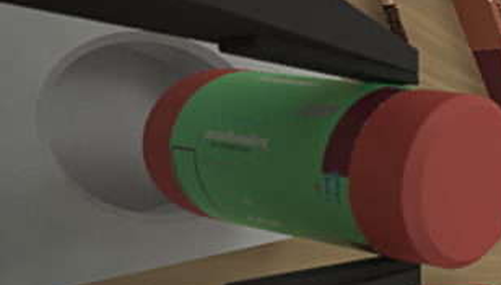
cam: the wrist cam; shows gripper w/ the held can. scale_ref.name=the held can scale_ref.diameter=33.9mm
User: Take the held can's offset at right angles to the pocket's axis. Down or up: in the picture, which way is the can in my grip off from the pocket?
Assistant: down
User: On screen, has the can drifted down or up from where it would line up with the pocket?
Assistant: Down
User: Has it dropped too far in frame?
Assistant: Yes
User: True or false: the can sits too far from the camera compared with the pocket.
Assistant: True
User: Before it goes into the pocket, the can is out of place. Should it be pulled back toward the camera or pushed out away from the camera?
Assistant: Pulled back
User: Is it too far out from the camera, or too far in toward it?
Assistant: Too far out from the camera, 4.6 mm.
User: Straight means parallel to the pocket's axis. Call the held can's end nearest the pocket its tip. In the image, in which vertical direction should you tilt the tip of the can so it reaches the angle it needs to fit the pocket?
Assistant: Down
